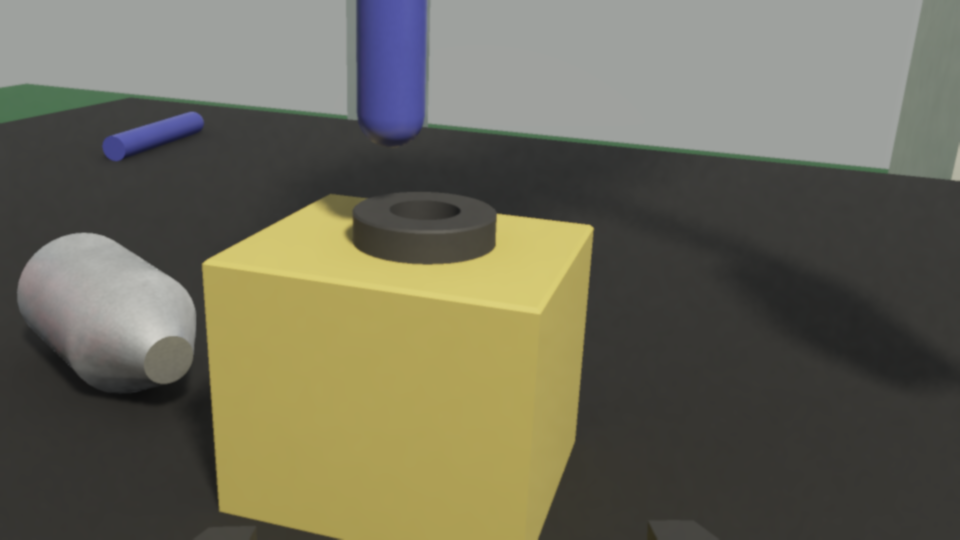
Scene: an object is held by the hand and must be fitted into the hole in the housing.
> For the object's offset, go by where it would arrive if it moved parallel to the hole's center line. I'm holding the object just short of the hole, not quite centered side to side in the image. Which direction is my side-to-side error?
Leftward.
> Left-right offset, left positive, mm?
6.0 mm
